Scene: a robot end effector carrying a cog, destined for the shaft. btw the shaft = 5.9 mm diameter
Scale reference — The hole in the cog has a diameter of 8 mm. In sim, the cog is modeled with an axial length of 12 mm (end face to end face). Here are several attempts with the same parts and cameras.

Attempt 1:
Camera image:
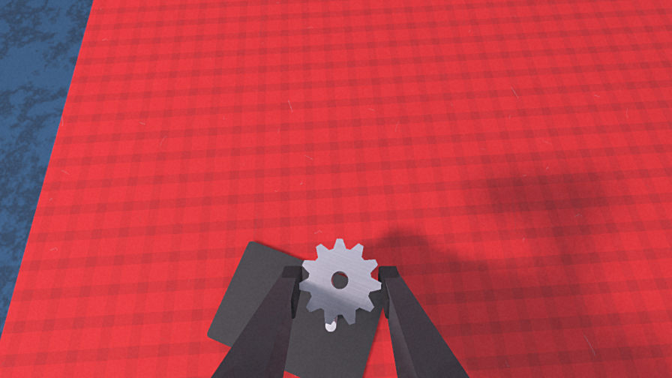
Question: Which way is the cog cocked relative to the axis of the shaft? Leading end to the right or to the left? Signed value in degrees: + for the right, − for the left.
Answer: 2
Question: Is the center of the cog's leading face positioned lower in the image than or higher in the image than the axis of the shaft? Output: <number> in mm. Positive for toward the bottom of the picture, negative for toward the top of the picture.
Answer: -23.2
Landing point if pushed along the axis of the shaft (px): [341, 281]

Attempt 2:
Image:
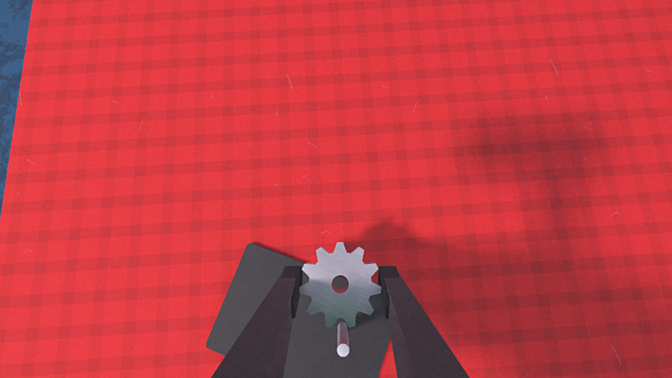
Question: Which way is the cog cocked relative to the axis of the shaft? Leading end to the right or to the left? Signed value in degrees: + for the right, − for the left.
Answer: 0
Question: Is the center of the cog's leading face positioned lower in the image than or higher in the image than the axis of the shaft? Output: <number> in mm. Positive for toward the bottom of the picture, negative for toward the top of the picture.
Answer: -32.9
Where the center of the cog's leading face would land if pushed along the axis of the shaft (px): [340, 280]

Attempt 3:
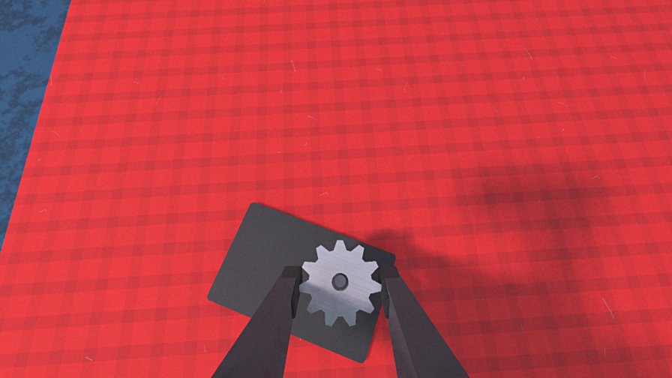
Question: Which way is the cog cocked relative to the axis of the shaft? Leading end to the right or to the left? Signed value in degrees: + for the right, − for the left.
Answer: 0
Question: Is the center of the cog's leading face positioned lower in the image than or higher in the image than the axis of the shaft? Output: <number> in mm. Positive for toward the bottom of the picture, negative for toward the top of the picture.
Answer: 0.0
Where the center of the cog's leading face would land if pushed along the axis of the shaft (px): [340, 281]

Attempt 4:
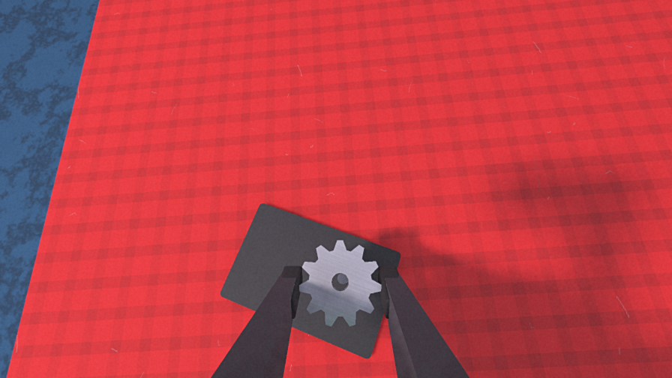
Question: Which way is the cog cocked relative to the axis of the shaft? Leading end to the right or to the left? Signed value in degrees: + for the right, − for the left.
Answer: -4
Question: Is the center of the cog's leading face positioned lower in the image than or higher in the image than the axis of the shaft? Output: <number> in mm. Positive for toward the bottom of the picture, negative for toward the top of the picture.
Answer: 1.3
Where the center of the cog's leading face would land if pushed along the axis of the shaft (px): [341, 280]
